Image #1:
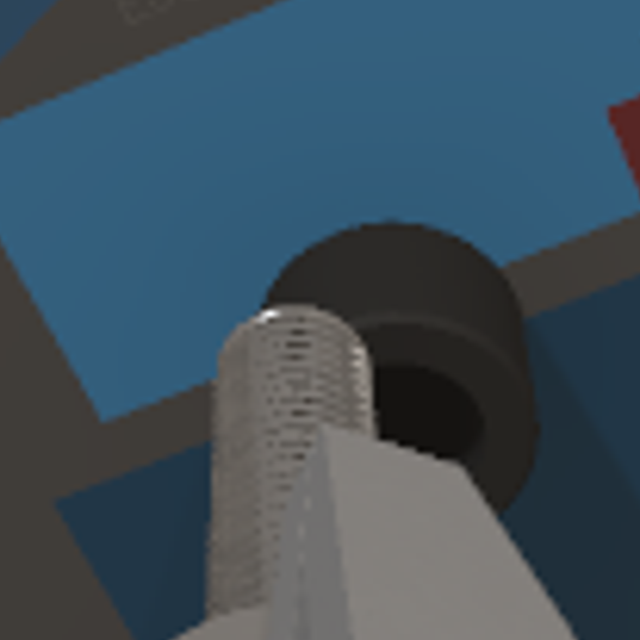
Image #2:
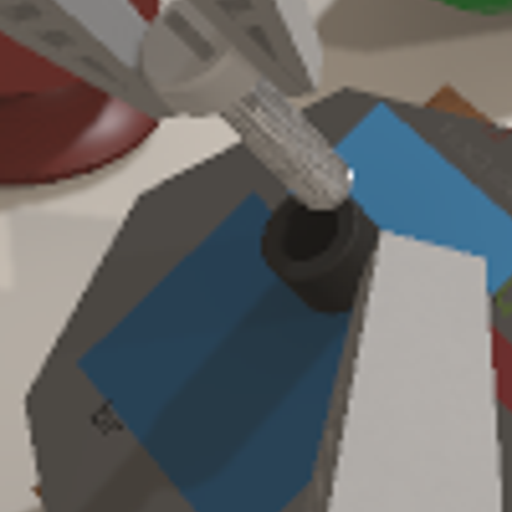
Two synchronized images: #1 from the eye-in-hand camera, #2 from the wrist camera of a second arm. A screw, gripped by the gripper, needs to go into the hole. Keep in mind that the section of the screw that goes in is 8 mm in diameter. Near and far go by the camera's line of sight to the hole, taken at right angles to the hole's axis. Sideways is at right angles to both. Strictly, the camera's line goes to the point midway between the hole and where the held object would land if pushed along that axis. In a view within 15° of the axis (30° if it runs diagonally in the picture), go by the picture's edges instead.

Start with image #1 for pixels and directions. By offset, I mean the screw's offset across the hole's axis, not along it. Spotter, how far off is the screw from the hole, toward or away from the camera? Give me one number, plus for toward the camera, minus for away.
+4.5 mm
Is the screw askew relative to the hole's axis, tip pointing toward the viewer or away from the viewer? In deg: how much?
0°
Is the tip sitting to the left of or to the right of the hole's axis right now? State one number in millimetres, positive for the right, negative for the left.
-5.0
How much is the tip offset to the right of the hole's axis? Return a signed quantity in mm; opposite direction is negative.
-5.0
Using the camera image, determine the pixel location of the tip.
[293, 371]
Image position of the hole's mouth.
[396, 441]
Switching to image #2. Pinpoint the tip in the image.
[327, 186]
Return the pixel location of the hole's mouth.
[308, 230]
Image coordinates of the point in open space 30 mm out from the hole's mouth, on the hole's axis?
[196, 115]
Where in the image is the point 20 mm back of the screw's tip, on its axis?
[256, 109]
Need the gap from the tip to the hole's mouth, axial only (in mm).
0.2
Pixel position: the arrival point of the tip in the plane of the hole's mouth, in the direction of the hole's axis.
[327, 187]
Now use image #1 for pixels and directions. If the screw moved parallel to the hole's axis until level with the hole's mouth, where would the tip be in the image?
[293, 370]
